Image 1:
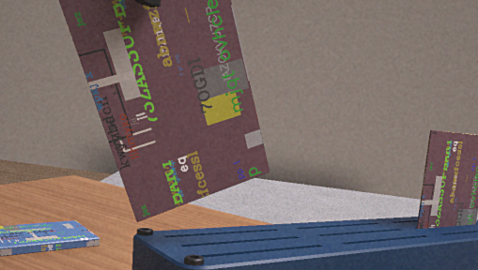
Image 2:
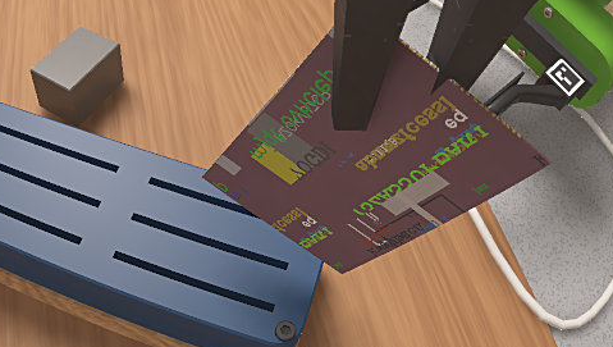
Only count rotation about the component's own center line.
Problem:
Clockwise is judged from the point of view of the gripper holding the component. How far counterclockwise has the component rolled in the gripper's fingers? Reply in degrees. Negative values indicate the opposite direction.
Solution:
-30.8
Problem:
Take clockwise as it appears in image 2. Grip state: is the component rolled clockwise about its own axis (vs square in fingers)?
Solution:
yes
